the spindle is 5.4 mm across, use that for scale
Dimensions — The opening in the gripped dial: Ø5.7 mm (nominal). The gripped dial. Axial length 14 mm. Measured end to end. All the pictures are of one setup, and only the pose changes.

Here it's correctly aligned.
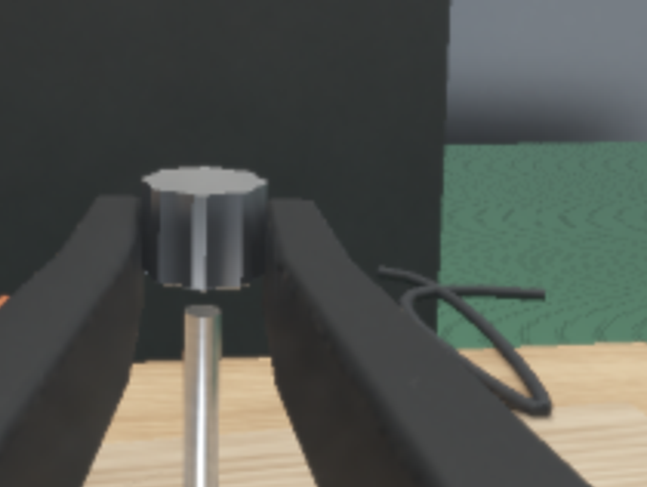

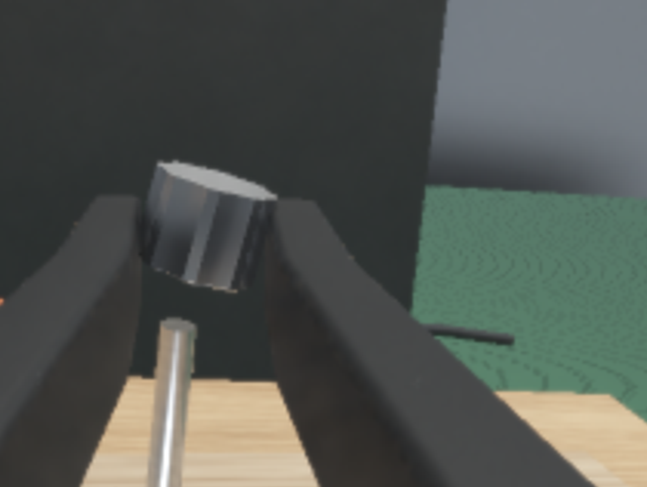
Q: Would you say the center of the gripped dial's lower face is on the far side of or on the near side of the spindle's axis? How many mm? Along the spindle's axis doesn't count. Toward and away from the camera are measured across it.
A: 2 mm to the near side
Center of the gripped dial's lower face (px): [192, 268]
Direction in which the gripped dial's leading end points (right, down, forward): [-0.26, 0.96, 0.08]
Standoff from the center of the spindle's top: 10 mm

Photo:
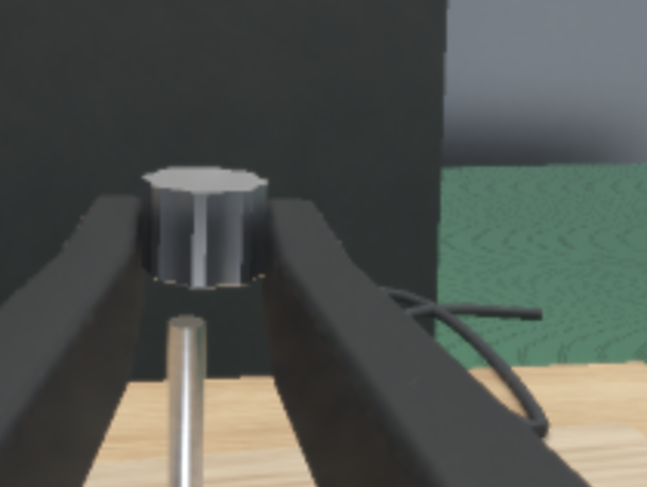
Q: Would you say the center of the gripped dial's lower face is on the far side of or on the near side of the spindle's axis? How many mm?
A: 2 mm to the far side
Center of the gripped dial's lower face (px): [202, 270]
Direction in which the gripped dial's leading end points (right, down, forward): [-0.02, 0.99, 0.11]
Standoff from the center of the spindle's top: 7 mm

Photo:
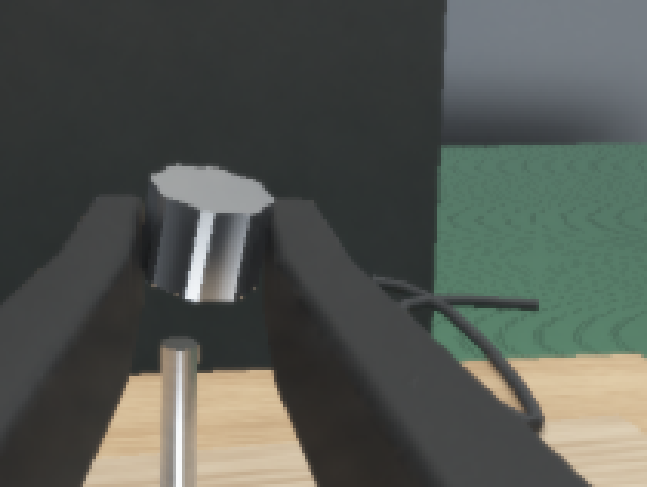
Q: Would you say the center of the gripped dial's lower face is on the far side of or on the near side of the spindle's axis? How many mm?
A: 3 mm to the far side
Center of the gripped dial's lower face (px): [196, 274]
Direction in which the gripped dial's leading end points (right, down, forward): [-0.15, 0.95, 0.26]
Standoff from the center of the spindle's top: 10 mm

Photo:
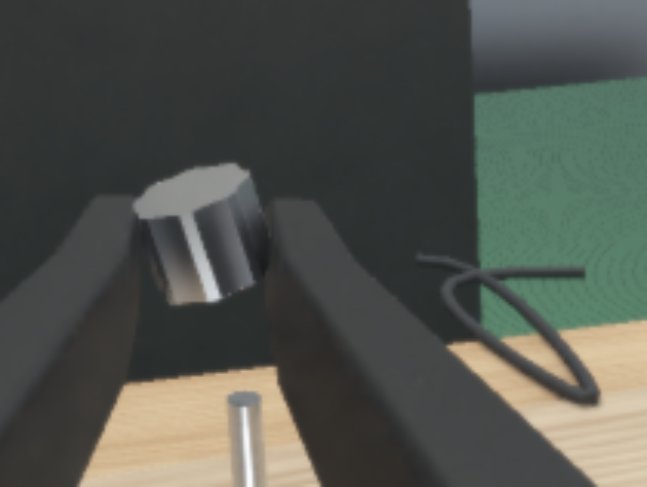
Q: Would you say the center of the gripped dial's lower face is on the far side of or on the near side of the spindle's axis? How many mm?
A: 2 mm to the near side
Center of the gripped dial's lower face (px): [217, 274]
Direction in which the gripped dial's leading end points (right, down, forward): [0.32, 0.92, 0.21]
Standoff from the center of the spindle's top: 21 mm
